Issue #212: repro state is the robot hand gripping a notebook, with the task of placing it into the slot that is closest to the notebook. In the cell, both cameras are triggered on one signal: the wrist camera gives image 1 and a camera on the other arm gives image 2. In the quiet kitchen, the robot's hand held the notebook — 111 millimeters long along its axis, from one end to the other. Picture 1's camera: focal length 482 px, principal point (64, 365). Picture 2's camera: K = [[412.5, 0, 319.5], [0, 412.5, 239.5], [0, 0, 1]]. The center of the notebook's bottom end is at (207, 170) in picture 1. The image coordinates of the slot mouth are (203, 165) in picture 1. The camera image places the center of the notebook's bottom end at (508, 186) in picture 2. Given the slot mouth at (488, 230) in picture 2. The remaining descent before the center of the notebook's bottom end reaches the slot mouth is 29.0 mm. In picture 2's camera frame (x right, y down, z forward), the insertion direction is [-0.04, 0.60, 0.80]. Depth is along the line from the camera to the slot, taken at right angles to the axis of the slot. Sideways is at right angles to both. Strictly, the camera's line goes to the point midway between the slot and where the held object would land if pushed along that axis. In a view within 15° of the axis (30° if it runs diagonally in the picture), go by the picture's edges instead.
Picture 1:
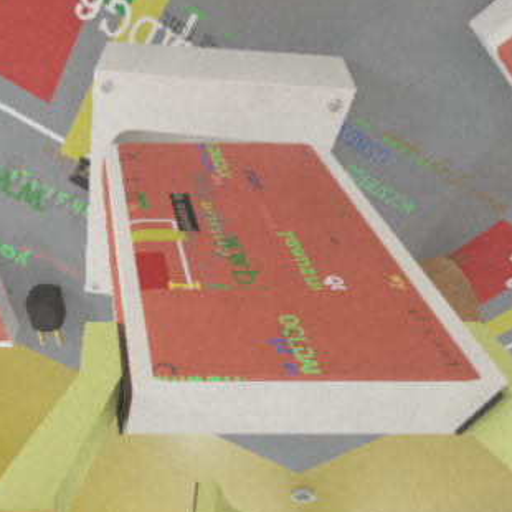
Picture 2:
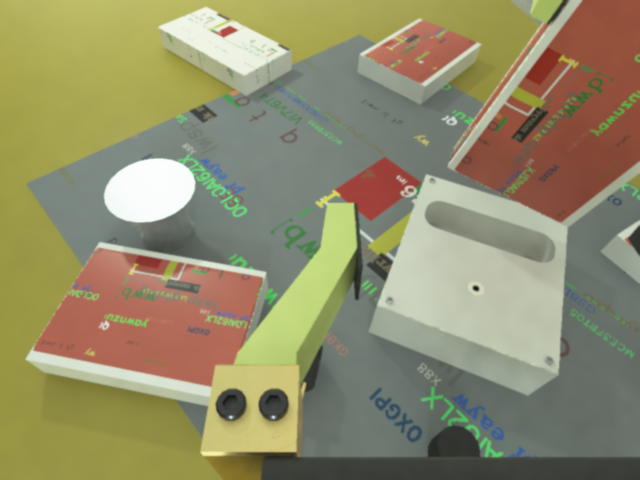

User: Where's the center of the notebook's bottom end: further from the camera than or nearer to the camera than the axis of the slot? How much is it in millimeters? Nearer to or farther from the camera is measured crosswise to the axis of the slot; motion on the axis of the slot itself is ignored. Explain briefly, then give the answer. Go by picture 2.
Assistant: Picture 2: leading end at (508, 186), slot at (488, 230)
Picture 1: leading end at (207, 170), slot at (203, 165)
Let g be the gap along the axis, d the offset away from picture 2's camera, and s the offset to the right in picture 2
s ≈ -3.0 mm
In picture 2 it looks 29.1 mm out along the axis: 0.7 g + 0.71 d + 0.01 s = 29.1
In picture 1 it looks 2.0 mm out along the axis: 0.45 g - 0.83 d + 0.33 s = 2.0
Solving: g = 29.2 mm, d = 12.2 mm
So: Further, 12.2 mm
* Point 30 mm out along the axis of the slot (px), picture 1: (200, 202)
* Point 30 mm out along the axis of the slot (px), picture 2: (507, 198)
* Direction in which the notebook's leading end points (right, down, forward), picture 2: [-0.24, 0.53, 0.81]
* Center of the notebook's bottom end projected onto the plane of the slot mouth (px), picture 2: (490, 216)
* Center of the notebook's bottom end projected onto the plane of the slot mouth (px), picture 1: (208, 136)
